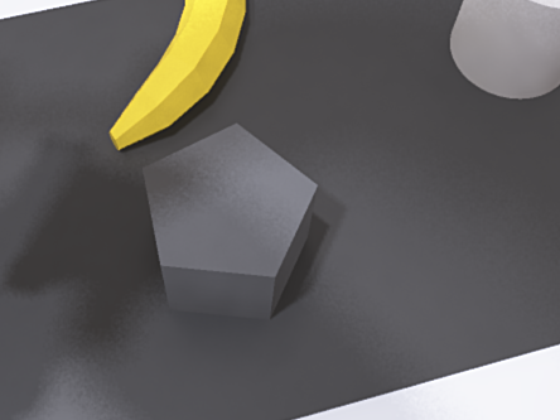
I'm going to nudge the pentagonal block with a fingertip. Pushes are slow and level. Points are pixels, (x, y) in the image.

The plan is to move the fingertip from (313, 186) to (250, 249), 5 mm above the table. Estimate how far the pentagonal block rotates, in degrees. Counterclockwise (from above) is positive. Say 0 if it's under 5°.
-18
